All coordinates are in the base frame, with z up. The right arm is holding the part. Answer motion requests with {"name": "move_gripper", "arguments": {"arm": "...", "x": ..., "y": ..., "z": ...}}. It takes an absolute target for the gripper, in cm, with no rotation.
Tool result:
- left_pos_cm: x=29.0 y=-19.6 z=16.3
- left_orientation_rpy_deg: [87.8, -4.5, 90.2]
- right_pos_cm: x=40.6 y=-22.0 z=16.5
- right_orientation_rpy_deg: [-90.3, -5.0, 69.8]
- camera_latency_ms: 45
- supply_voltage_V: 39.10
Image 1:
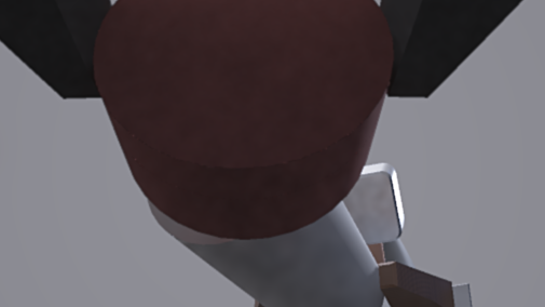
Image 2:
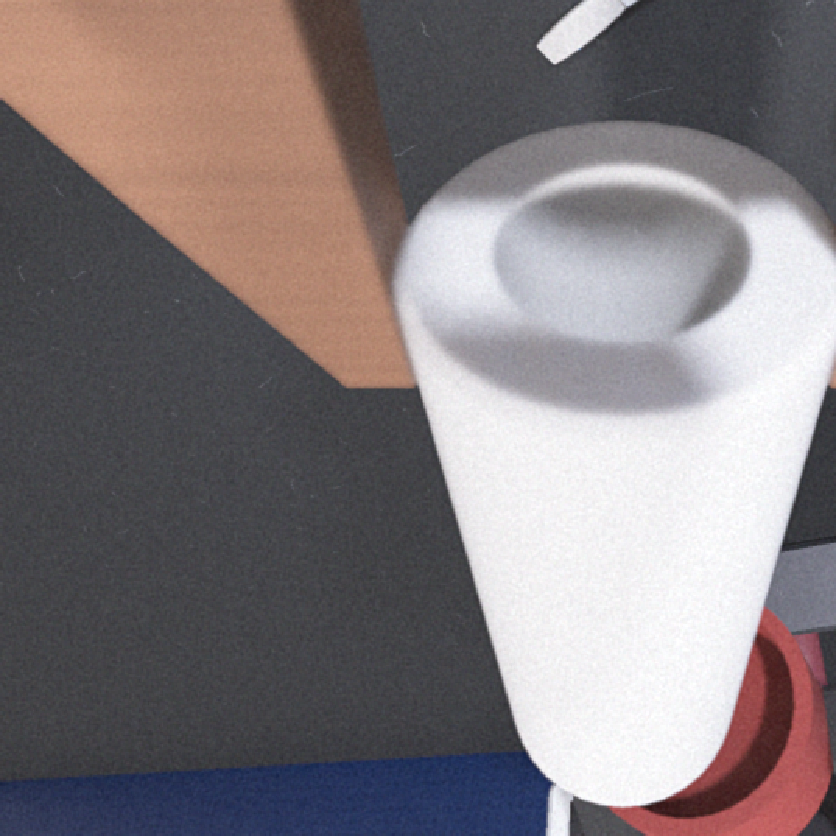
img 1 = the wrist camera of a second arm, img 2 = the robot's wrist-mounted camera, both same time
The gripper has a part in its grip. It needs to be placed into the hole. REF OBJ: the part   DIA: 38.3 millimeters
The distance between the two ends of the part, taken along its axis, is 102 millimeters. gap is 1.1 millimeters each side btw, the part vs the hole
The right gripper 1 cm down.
{"name": "move_gripper", "arguments": {"arm": "right", "x": 40.6, "y": -22.0, "z": 15.5}}

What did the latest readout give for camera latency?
45 ms
